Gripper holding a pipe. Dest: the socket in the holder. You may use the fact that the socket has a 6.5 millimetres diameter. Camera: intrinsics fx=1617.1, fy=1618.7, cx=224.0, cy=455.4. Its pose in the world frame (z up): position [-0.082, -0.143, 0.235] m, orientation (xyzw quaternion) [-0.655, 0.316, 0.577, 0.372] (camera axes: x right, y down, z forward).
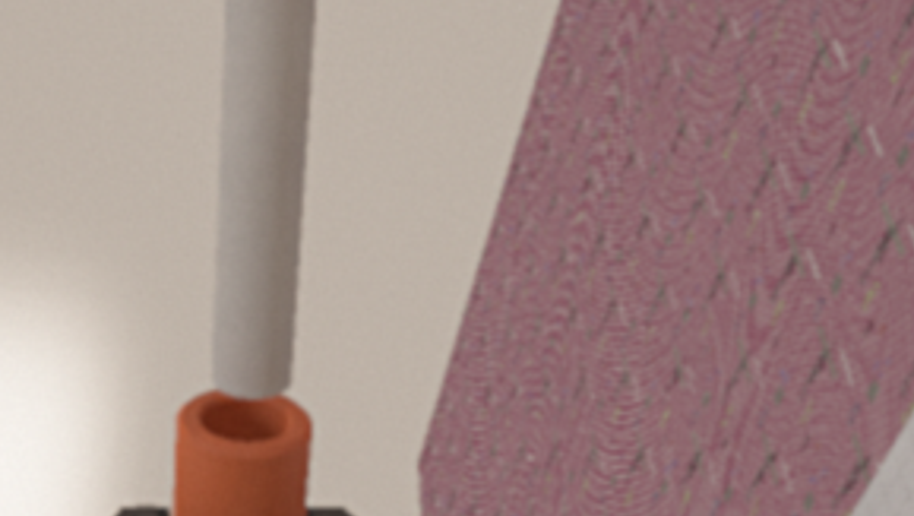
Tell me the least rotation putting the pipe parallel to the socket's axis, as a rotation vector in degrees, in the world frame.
[0, 0, -2]
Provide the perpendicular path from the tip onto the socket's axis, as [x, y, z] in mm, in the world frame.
[0.0, -1.6, 0.4]
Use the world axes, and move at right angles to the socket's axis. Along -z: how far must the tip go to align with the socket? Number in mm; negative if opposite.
0
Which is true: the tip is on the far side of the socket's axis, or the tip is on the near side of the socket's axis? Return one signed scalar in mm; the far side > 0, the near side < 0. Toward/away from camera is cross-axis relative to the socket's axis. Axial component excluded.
2
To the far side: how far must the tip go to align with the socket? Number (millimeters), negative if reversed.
-2
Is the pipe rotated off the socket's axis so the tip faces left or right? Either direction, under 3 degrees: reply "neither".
neither
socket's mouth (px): (244, 417)
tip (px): (251, 379)
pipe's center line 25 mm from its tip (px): (268, 43)
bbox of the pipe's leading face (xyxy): [211, 361, 291, 398]
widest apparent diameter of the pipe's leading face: 81 px
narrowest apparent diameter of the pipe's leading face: 37 px
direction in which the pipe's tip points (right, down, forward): [-0.04, 0.87, 0.49]
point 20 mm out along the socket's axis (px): (260, 161)
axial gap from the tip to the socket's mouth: 2 mm
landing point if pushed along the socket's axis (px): (249, 407)
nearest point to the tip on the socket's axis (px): (246, 389)
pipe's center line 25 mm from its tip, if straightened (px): (272, 47)
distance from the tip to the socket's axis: 2 mm
